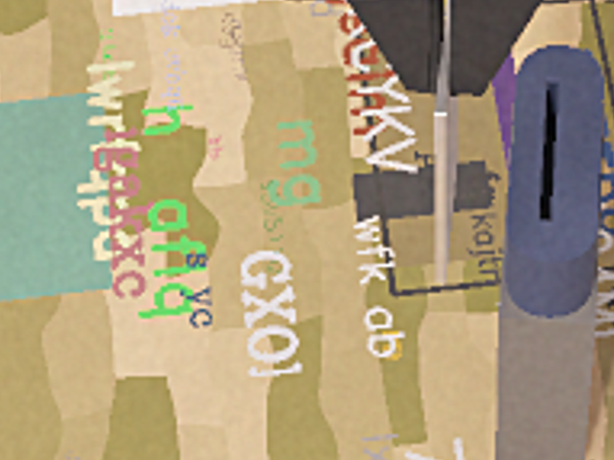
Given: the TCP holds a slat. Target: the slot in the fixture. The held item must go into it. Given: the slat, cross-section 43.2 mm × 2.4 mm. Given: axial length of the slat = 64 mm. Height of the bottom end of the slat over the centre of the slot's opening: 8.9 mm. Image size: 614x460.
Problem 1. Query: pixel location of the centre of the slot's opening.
[549, 148]
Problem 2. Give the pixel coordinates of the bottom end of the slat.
[447, 214]
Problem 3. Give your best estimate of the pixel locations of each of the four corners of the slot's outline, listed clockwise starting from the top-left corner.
[547, 79], [558, 80], [550, 219], [539, 218]
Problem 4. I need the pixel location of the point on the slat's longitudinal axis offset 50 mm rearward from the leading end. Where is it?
[447, 82]
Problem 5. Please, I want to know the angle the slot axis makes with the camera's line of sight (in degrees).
35 deg
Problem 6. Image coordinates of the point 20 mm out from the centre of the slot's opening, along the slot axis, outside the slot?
[551, 103]
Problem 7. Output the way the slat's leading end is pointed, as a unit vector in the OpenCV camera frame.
[0.01, 0.70, 0.72]
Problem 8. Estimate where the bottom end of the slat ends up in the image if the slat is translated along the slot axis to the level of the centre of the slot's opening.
[447, 234]
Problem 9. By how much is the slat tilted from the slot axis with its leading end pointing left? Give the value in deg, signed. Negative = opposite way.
0
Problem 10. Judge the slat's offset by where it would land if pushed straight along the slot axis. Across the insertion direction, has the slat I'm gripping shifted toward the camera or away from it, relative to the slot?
It has shifted toward the camera.
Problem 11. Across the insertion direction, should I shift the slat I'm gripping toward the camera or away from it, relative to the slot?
I should shift it away from the camera.
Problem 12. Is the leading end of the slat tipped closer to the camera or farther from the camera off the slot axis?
closer
